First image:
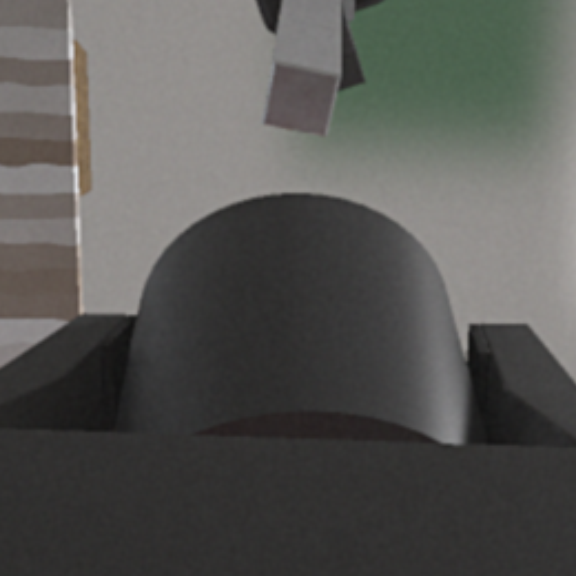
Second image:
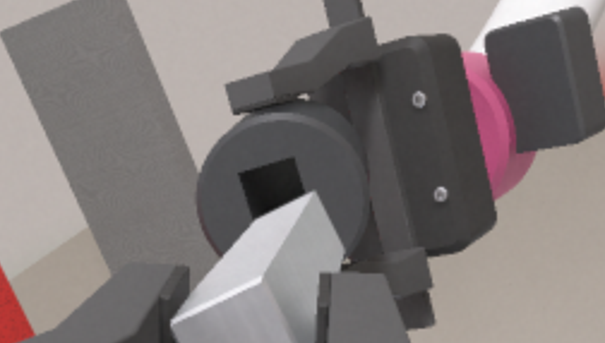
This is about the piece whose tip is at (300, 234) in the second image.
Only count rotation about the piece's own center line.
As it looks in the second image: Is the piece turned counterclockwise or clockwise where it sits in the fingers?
Counterclockwise
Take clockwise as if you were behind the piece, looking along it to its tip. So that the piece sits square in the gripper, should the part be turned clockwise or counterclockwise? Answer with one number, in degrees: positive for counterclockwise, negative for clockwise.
-29
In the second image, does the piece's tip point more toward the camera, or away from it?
Away
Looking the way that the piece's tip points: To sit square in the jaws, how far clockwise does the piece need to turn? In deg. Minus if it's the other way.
29
